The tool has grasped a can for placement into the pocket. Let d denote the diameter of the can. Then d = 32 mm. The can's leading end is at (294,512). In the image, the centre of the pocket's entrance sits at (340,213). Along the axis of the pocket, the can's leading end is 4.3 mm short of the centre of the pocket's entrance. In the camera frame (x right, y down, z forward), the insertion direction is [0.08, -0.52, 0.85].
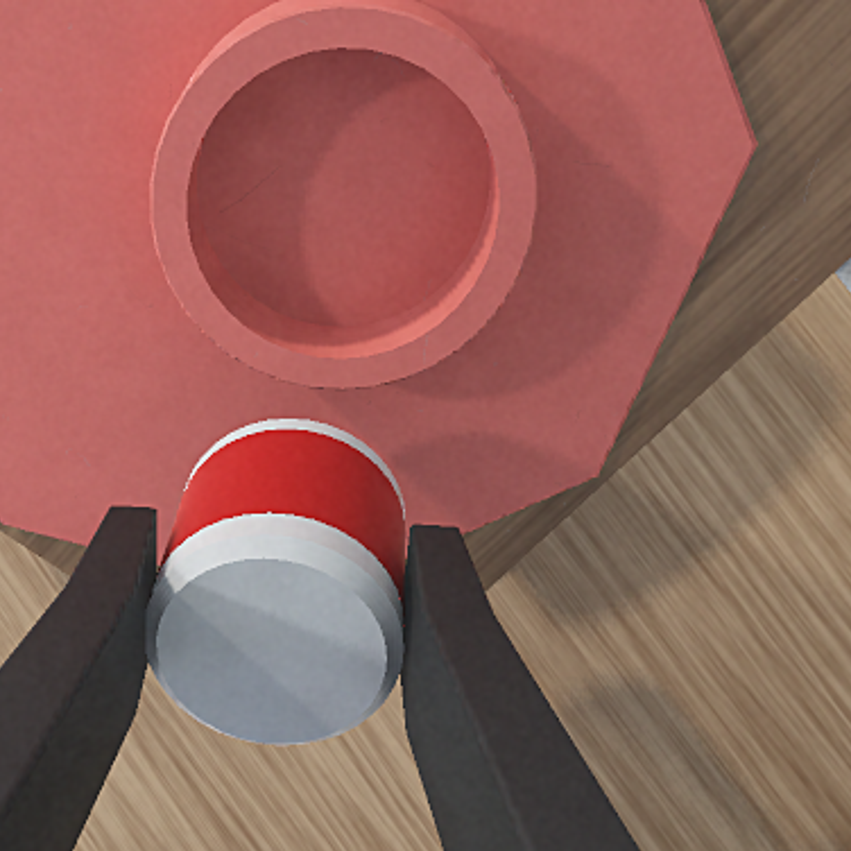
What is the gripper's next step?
Tilt the can's rear end 2° right, pivoting on its leading end. Move the can 3.5 mm right and 42.4 mm to the near side. Then slide it straight in.
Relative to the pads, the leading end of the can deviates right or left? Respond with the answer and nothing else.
Right
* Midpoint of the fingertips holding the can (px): (279,577)
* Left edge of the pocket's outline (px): (186,205)
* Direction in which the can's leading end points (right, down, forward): [0.12, -0.53, 0.84]
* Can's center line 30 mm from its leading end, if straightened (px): (283,633)
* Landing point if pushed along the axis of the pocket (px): (295,497)
